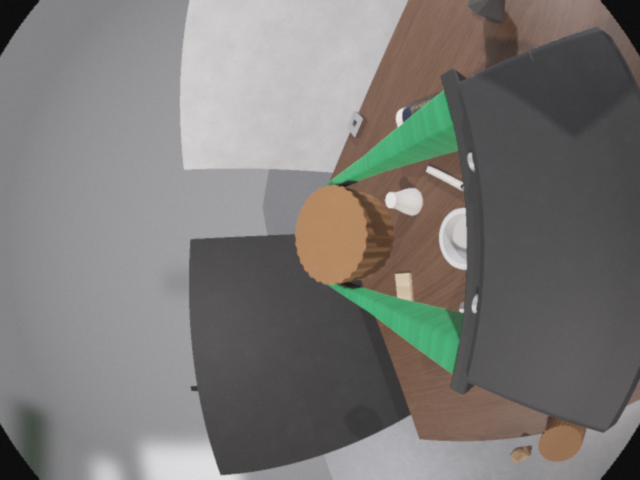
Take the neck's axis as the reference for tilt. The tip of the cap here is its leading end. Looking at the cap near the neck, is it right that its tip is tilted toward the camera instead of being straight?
No
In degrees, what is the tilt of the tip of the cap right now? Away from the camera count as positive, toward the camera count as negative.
+20°
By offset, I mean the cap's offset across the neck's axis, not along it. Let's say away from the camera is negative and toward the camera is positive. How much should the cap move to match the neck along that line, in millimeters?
+25.5 mm
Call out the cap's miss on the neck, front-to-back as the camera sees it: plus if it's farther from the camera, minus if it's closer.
+25.5 mm
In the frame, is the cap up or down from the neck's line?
It's up from the line in the frame.
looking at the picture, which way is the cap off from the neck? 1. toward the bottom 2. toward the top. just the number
2
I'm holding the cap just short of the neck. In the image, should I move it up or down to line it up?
down
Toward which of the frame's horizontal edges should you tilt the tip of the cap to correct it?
Toward the top edge
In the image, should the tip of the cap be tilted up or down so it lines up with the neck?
up
